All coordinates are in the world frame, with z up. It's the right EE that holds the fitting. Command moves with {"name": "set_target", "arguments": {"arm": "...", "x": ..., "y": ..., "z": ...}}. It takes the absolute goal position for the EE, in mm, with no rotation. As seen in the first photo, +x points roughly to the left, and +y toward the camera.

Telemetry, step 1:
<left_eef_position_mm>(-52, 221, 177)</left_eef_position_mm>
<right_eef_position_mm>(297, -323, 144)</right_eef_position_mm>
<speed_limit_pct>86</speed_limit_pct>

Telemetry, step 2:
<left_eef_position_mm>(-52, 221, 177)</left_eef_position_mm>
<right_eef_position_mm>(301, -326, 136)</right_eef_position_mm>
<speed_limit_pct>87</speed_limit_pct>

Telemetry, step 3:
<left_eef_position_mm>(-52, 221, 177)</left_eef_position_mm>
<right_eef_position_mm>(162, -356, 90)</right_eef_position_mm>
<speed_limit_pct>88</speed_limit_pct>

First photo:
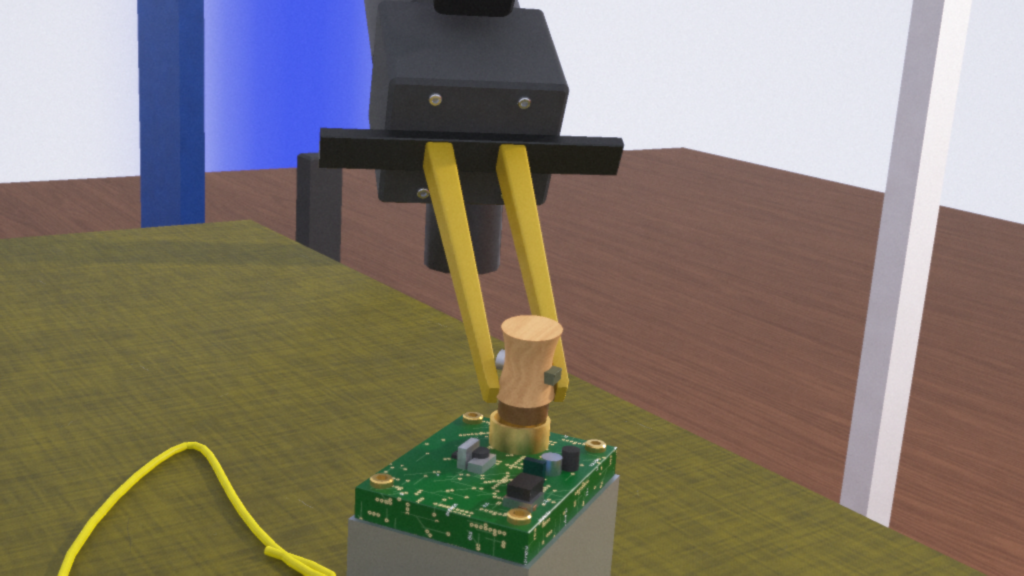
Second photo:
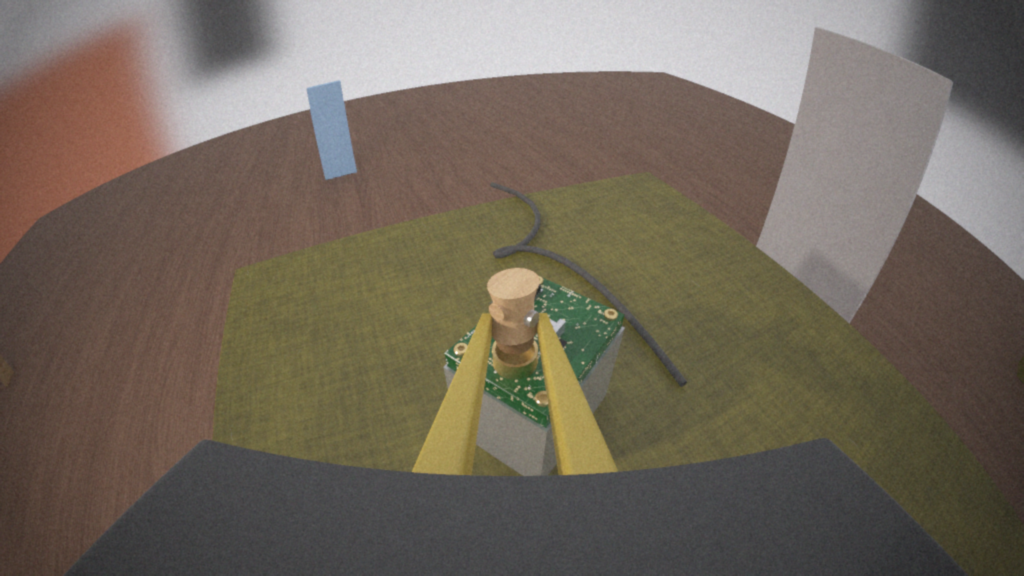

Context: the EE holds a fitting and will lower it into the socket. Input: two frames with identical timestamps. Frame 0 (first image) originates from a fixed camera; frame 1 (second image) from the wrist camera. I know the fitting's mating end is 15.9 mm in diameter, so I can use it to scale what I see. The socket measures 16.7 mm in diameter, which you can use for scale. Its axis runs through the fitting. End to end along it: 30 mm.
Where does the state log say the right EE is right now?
(162, -356, 90)
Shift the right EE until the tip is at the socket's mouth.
{"name": "set_target", "arguments": {"arm": "right", "x": 162, "y": -358, "z": 88}}
